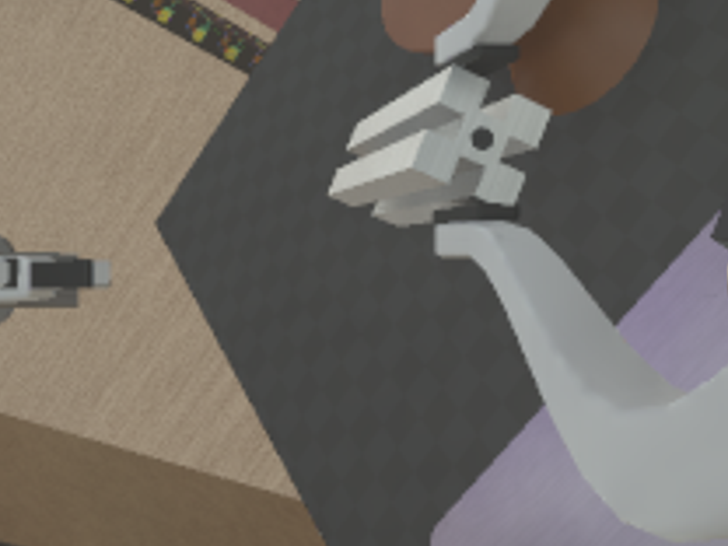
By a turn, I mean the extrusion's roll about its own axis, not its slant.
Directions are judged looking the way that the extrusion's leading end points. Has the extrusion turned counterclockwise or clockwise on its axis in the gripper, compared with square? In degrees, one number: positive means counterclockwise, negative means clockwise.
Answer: -23
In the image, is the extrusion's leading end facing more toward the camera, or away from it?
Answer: away
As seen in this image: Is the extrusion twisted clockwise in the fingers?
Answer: yes
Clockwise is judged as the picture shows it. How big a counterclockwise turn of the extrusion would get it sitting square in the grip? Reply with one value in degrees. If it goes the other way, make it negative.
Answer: 23
